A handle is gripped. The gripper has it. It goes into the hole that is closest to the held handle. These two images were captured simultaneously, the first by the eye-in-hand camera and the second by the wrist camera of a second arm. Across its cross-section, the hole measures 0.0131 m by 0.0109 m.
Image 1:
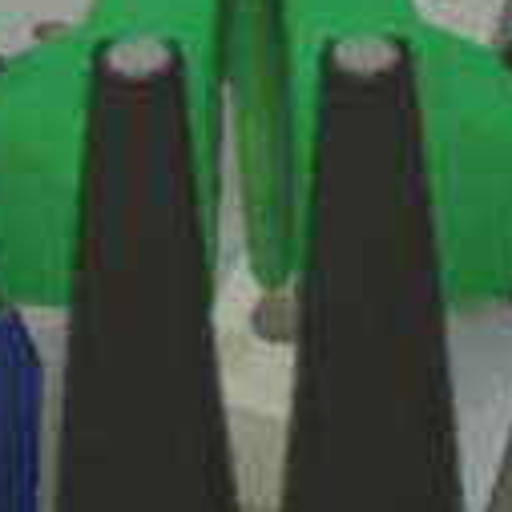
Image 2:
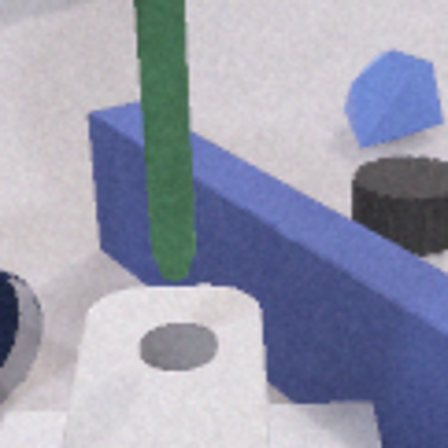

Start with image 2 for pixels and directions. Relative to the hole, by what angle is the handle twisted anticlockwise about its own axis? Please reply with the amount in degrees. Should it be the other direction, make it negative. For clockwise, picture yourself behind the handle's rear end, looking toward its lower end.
0
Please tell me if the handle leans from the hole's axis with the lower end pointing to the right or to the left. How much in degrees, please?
0°
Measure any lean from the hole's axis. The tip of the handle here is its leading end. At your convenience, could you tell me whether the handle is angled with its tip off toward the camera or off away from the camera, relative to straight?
Away
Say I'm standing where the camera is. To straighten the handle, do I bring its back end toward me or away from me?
Away
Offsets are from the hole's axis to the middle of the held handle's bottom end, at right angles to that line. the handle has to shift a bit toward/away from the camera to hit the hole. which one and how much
toward, 2.3 mm
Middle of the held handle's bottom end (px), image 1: x=274, y=280
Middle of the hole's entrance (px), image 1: x=287, y=312
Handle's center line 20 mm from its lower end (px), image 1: x=265, y=175
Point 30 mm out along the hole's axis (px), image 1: x=267, y=178
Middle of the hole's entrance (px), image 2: x=178, y=346
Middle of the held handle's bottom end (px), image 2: x=175, y=270
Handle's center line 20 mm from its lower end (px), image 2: x=167, y=139
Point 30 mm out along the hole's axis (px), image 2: x=166, y=144
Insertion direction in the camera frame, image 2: [0.04, 0.87, 0.49]
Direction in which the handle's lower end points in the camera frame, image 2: [0.03, 0.81, 0.58]
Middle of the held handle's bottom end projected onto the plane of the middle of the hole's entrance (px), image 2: x=179, y=337
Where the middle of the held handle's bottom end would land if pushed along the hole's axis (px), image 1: x=281, y=322
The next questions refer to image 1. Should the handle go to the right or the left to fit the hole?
It should go to the right.
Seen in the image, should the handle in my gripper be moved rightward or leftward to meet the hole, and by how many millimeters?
Rightward, 1.2 mm
